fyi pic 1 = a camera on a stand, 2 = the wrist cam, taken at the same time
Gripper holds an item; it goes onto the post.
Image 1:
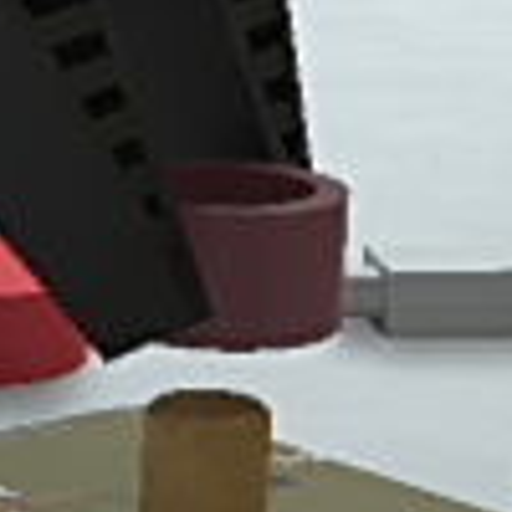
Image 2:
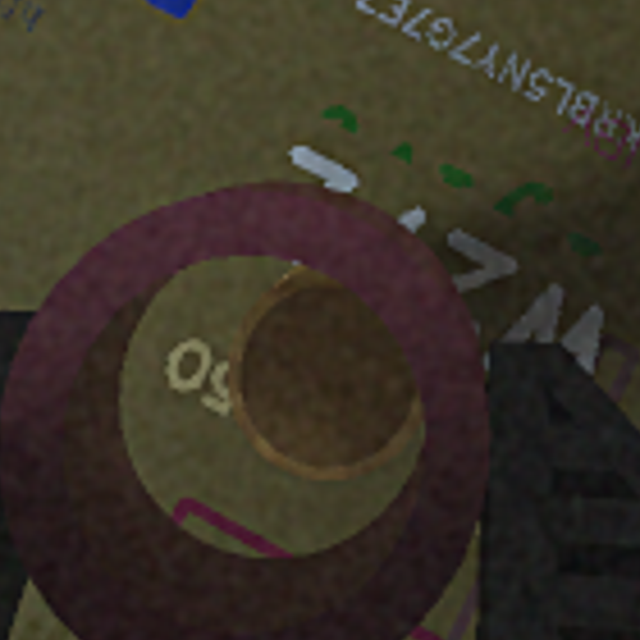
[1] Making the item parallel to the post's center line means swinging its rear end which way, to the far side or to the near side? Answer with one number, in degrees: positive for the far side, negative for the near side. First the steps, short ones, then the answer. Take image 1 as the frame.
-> If it were straight, the item would be seen about 76° from end-on
It's seen about 76° from end-on
Its rear end leans 76 - 76 = 0°
So: 0
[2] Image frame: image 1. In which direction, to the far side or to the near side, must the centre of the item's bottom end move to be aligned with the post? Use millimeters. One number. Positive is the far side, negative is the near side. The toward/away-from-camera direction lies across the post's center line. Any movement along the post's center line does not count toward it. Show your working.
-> Leading end at (221, 322), post at (208, 402)
Gap along the axis ≈ 8.4 mm
Pushed straight on, it lands at (217, 396)
Its miss has a component of 6.0 px to the far side
Scale that way ≈ 2.32 px/mm
Offset = 6.0 / 2.32 = 2.6 mm
So: -2.6
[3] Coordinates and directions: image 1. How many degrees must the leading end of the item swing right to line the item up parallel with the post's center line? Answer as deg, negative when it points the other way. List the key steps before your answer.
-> Leading end at (221, 322)
10 mm back along its center line: (226, 234)
If it were straight, that would be at (226, 234)
The difference has a component of 0.1 px left
At about 9.09 px/mm, that's 0.1 / 9.09 = 0.0 mm
Its rear end leans asin(0.0 / 10) = 0° that way
So: 0
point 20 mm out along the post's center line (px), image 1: (218, 224)
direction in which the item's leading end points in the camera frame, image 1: [-0.06, 0.99, 0.09]
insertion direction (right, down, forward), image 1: [-0.06, 0.99, 0.09]
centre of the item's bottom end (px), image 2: (274, 395)
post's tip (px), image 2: (328, 375)
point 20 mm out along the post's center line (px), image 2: (301, 428)
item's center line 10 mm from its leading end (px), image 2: (255, 423)
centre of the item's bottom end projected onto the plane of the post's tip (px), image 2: (288, 375)
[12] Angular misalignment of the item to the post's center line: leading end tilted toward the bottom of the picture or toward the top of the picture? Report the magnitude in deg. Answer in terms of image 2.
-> 0°
